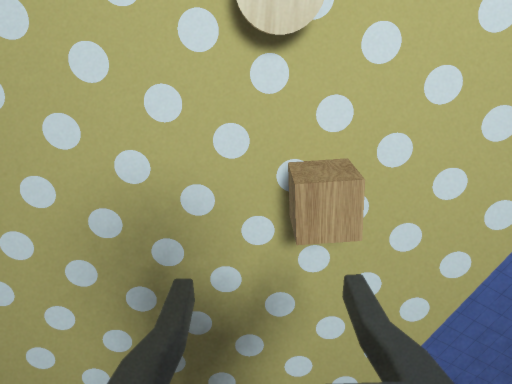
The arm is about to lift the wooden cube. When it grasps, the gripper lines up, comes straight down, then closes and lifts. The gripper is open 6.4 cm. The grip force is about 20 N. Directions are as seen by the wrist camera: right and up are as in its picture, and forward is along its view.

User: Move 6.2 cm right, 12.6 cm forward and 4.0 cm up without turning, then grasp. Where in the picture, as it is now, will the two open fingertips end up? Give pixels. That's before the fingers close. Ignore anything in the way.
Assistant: (301, 194) and (384, 193)

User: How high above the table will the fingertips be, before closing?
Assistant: 1.7 cm

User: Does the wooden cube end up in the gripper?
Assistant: No

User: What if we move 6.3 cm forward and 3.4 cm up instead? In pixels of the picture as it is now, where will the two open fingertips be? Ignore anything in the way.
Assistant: (211, 205) and (318, 203)

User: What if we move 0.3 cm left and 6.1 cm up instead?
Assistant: (185, 148) and (334, 145)

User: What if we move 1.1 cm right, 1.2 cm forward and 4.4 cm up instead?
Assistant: (222, 188) and (360, 185)
